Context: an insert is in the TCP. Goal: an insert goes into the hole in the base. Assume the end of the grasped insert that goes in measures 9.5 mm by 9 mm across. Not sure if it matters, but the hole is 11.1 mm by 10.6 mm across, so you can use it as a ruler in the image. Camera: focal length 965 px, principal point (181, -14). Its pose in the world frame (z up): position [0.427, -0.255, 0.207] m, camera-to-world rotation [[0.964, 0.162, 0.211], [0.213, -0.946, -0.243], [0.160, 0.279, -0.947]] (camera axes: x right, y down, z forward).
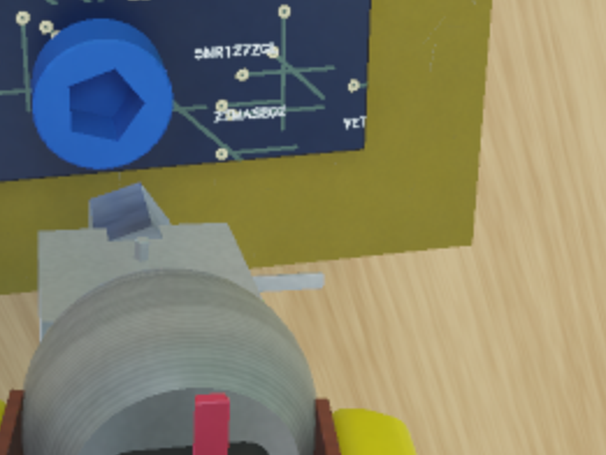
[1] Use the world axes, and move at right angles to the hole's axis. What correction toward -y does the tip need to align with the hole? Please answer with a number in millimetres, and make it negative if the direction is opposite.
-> -1.5

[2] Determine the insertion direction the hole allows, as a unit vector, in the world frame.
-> [0.00, 0.00, -1.00]

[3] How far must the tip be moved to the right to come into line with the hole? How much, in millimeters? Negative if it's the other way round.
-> 0.3

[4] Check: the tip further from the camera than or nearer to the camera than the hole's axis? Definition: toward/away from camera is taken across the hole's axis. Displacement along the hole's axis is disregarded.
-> further

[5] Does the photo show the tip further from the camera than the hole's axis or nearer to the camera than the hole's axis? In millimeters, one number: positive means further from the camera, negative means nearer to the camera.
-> 1.5

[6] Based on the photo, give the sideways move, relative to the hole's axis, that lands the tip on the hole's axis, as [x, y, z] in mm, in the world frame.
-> [-0.3, 1.5, 0.0]

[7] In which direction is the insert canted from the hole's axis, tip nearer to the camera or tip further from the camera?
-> further

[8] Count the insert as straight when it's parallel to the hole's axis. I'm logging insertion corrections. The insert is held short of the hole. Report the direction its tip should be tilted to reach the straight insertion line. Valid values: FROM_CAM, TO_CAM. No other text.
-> TO_CAM

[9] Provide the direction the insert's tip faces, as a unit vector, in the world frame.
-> [0.01, -0.07, -1.00]

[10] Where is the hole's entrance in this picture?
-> (103, 106)

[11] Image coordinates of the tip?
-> (124, 220)

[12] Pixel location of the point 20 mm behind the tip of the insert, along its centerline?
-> (147, 316)

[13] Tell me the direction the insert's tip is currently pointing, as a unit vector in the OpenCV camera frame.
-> [-0.16, -0.21, 0.96]

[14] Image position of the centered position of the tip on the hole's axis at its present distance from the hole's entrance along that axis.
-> (125, 208)

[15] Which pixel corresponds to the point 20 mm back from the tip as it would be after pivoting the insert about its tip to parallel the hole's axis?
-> (147, 329)

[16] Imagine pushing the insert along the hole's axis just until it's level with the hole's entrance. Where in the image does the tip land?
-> (103, 116)

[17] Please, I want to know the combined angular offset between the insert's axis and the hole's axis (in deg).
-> 4
